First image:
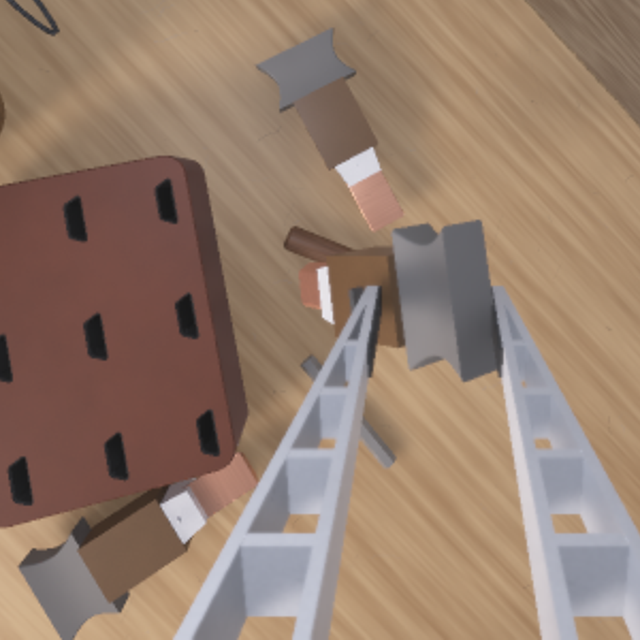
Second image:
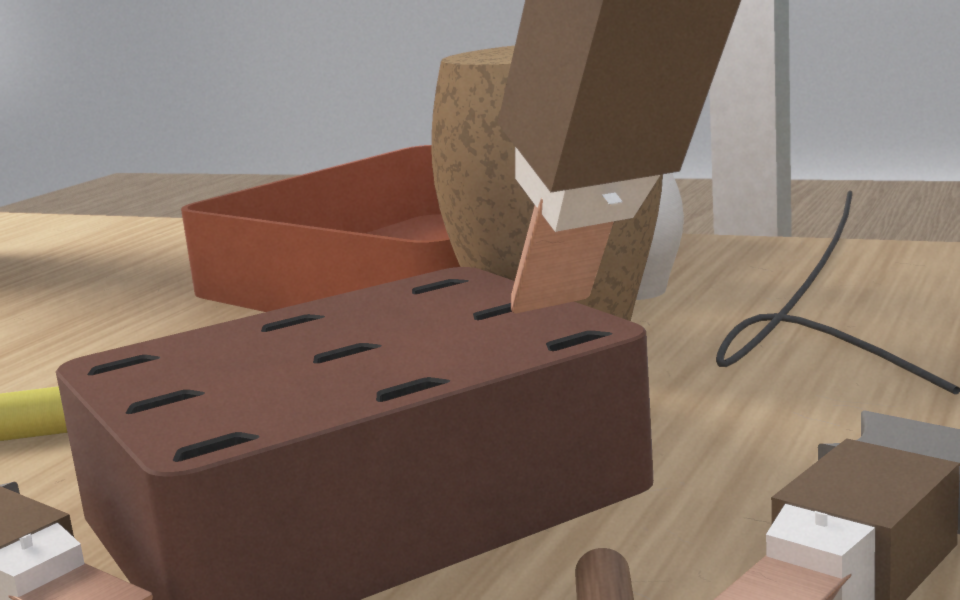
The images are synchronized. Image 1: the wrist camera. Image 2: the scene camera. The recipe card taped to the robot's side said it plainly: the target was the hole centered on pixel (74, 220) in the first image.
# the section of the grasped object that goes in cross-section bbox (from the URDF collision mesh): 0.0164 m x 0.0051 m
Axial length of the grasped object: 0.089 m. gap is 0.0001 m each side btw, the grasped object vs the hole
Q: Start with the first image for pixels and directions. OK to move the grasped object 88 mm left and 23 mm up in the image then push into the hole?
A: Not yet. Swing the grasped object's tail end 29° left and 5° down in the image, pivoting on its tip. Turn it 5° counterclockwise, as seen from its tail end. Then make that move, and guide it straight in.
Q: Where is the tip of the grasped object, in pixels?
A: (306, 286)
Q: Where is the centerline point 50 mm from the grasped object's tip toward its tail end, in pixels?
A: (384, 292)
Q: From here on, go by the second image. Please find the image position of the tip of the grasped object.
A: (545, 297)
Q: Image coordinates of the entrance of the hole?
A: (500, 310)
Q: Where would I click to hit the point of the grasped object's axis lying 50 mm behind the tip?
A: (613, 62)
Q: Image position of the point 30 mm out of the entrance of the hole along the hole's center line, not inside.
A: (490, 198)
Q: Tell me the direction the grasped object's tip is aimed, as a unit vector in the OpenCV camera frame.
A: [-0.18, 0.73, 0.66]
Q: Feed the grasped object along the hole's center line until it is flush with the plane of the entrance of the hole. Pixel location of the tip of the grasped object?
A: (556, 447)
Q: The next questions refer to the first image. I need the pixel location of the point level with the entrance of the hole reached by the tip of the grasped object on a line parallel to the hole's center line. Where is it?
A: (308, 274)
